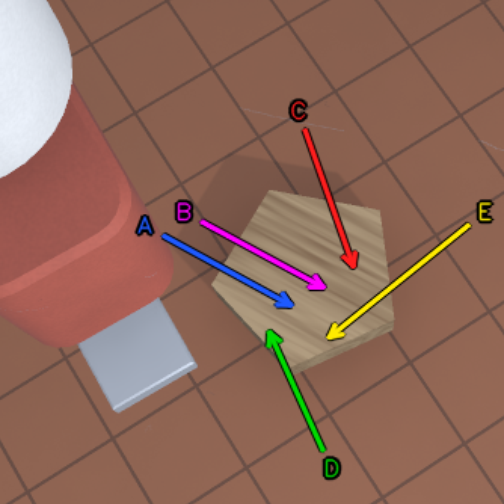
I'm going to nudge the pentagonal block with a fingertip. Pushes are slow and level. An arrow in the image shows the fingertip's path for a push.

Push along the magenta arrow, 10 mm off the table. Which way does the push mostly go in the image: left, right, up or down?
right

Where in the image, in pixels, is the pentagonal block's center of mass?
(309, 279)

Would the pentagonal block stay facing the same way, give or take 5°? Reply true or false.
true
